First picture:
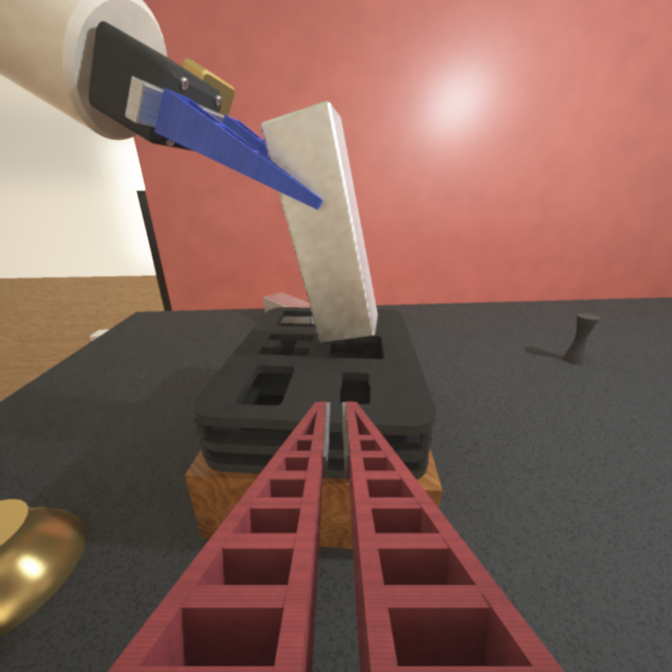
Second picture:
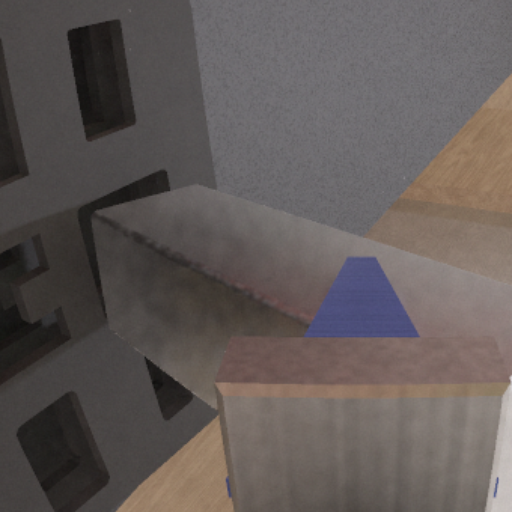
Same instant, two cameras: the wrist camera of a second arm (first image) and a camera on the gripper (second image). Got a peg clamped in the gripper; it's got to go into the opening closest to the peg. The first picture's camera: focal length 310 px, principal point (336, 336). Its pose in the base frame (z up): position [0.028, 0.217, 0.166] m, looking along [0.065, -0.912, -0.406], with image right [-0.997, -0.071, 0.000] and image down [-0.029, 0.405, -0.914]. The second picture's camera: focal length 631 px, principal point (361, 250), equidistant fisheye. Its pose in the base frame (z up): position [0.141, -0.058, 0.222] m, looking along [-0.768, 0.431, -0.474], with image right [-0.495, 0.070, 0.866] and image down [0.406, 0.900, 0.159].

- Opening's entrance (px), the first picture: (356, 346)
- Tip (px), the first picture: (350, 328)
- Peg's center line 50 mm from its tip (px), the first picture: (334, 257)
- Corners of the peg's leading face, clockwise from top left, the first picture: (331, 322), (376, 315), (373, 336), (321, 343)
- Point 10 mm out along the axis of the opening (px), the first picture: (356, 333)
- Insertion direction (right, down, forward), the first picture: [0.00, 0.91, 0.41]
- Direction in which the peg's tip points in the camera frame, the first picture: [0.22, 0.90, 0.39]
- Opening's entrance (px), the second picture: (135, 242)
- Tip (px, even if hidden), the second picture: (152, 255)
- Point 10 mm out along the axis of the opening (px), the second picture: (156, 247)
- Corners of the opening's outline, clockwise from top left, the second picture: (75, 209), (166, 167), (186, 270), (106, 321)
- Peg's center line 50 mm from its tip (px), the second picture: (255, 308)
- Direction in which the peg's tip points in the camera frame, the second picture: [-0.73, -0.25, 0.63]
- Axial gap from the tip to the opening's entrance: 13.2 mm
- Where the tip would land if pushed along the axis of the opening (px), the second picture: (125, 248)
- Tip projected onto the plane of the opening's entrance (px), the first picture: (350, 345)
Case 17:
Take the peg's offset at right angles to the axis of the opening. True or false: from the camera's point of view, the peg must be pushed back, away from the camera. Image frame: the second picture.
True
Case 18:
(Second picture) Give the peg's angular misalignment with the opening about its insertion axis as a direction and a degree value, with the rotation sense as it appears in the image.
clockwise 5.6 deg
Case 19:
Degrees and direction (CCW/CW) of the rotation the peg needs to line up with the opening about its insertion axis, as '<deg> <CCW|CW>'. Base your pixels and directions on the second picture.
5.6 CCW
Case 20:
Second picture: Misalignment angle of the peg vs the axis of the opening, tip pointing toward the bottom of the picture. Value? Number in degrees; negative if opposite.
-7.5
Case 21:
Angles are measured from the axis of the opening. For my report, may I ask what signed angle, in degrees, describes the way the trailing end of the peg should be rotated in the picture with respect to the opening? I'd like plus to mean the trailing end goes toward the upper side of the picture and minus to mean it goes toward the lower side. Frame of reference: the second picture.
+7.5°
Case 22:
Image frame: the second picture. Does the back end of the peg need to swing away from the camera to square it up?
Yes
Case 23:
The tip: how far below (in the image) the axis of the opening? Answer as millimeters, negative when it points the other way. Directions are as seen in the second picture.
2.6
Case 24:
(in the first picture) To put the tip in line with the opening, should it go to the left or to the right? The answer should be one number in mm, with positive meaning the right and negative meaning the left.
4.5
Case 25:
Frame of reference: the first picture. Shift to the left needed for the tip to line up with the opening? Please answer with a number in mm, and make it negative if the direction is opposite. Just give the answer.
-4.5
